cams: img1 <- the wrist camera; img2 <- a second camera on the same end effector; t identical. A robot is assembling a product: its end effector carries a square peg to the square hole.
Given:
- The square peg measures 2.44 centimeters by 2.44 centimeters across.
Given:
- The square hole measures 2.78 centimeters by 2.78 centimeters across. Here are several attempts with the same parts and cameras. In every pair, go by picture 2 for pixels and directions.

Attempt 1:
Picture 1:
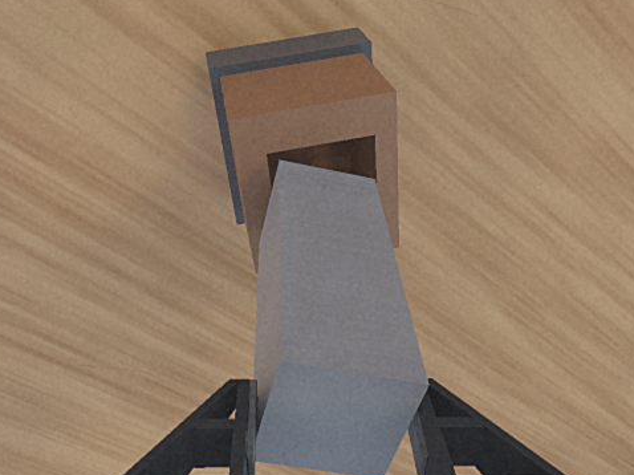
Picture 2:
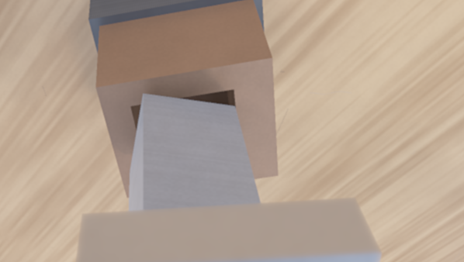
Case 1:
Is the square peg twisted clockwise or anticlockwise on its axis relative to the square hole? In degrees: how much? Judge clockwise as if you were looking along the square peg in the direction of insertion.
19° clockwise
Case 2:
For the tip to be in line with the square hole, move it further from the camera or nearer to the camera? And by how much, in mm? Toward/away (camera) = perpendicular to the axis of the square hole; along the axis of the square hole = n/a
4 mm further
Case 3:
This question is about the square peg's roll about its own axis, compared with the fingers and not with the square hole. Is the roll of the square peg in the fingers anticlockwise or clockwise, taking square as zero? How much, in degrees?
13° clockwise
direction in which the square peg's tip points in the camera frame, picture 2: [0.00, -0.56, 0.83]
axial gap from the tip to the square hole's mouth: 5 mm

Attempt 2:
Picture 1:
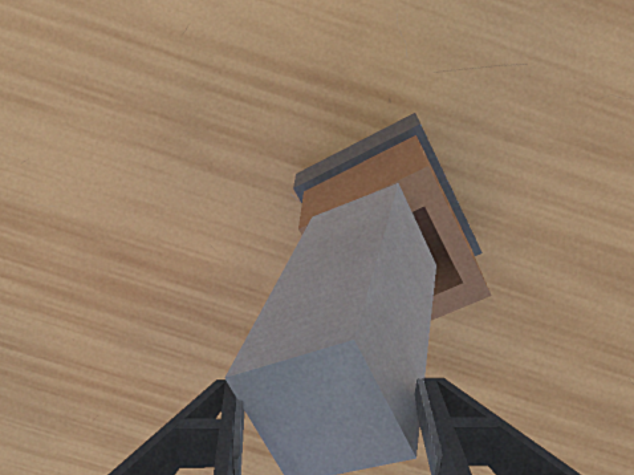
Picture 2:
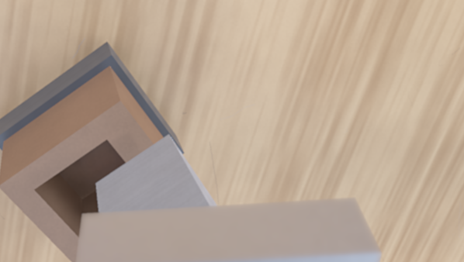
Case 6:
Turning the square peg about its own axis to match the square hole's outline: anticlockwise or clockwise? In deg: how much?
2° anticlockwise
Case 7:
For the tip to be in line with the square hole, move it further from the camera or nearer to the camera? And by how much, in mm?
8 mm further
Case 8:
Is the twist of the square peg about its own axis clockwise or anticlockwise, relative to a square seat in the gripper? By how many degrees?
28° anticlockwise
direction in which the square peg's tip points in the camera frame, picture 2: [-0.10, -0.32, 0.94]
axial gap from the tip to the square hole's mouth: 20 mm

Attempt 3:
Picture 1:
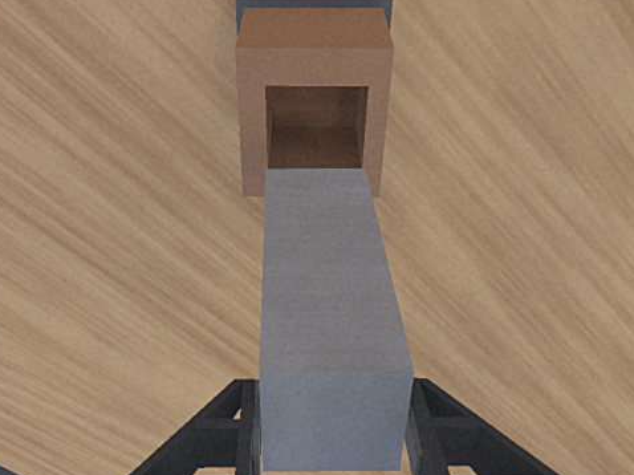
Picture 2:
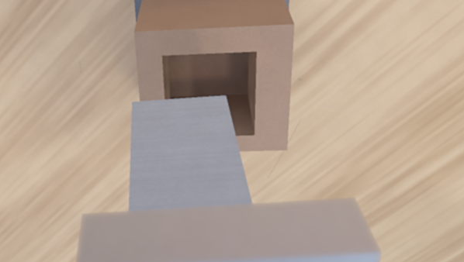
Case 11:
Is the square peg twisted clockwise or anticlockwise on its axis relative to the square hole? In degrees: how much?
0°
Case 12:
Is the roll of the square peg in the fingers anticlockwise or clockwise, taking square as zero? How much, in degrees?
0°
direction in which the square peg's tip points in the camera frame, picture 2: [0.00, -0.56, 0.83]
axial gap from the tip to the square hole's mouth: 27 mm

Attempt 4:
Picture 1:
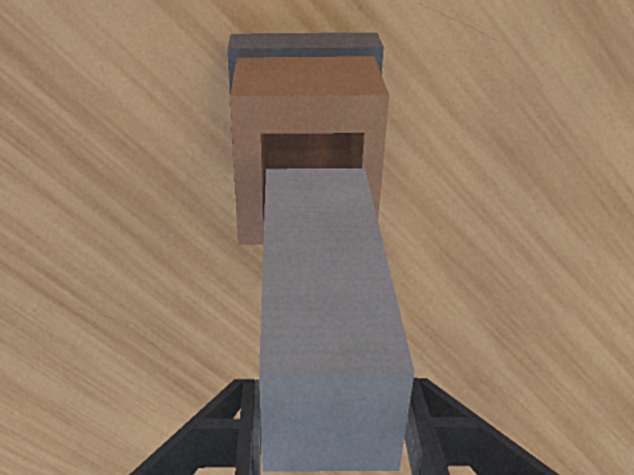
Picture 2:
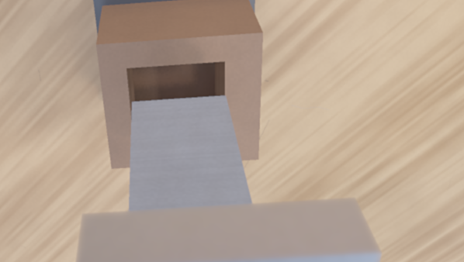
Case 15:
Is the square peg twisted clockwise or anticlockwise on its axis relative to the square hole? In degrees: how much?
0°
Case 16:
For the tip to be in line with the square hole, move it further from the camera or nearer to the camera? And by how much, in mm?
0 mm
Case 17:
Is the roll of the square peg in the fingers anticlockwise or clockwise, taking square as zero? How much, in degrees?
0°
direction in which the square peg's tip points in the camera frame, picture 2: [0.00, -0.56, 0.83]
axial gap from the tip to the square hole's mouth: 18 mm
